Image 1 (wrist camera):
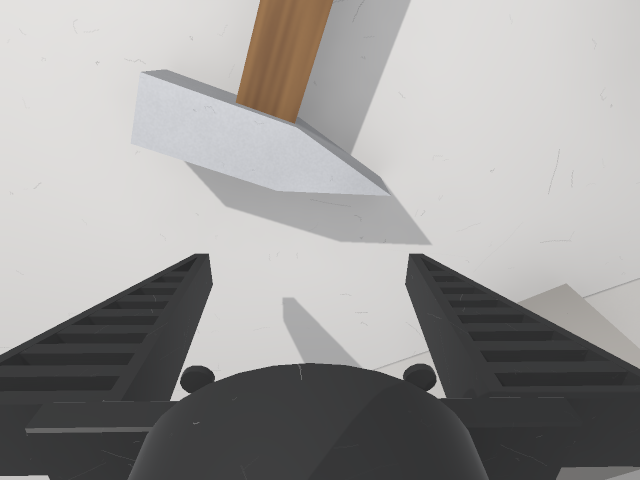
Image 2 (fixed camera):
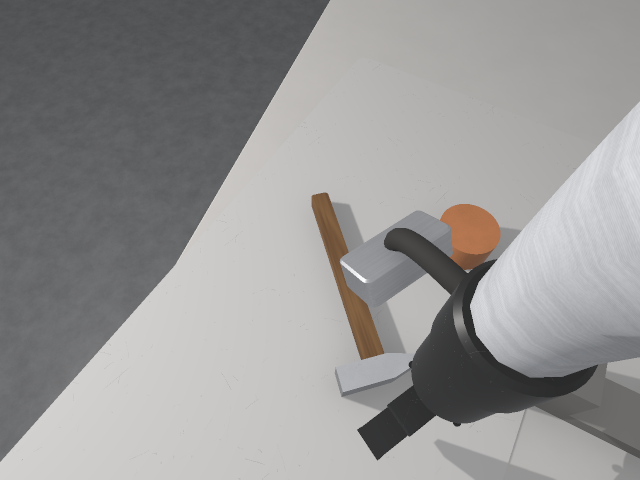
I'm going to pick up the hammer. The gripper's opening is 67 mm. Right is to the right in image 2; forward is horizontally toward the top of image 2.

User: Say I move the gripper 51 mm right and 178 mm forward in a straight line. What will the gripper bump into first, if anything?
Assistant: The cylinder
